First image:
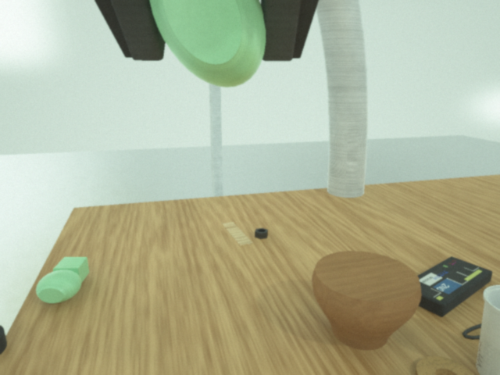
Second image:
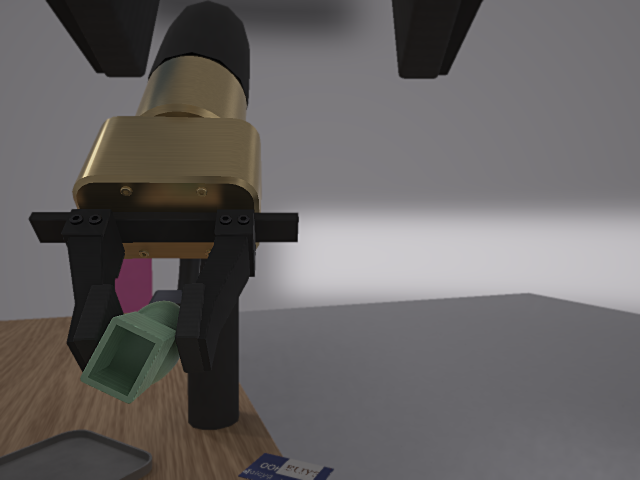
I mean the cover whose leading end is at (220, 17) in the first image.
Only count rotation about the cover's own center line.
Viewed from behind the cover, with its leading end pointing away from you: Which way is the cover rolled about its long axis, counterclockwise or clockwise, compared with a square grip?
counterclockwise
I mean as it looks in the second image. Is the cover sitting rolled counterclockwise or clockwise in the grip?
clockwise
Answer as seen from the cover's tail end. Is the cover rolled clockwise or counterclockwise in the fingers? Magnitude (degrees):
counterclockwise, 27°
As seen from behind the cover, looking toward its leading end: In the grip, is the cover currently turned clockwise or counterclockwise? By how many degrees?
counterclockwise, 27°
